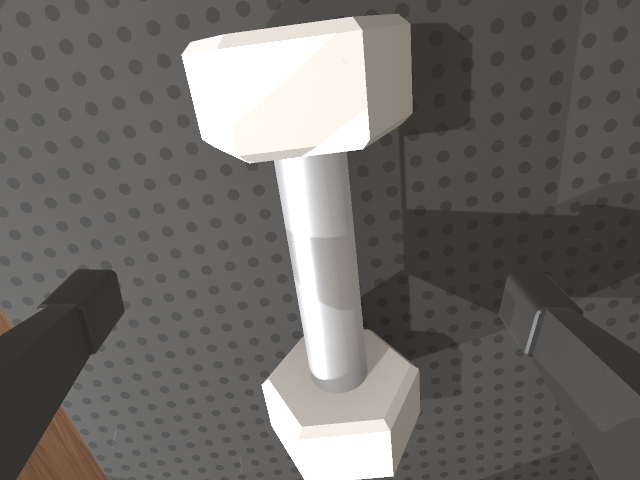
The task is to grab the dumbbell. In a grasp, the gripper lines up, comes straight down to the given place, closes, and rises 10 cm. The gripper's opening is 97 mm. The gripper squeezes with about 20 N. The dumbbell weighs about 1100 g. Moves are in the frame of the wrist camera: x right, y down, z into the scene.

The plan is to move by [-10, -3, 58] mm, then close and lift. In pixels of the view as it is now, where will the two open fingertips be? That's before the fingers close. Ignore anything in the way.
[165, 265] and [412, 267]

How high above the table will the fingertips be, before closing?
21 mm

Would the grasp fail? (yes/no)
no
